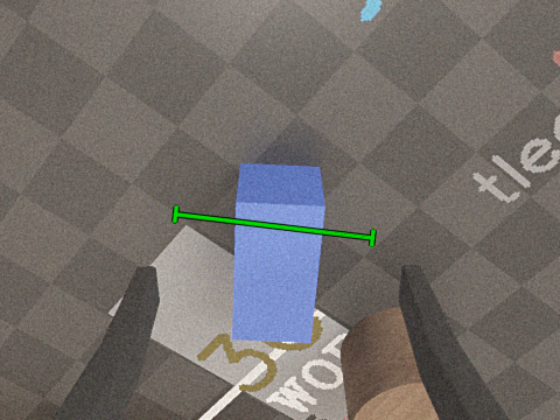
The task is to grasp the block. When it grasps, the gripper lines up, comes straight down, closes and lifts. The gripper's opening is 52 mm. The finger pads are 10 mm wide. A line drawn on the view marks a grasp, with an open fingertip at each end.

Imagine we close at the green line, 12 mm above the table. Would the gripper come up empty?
No.
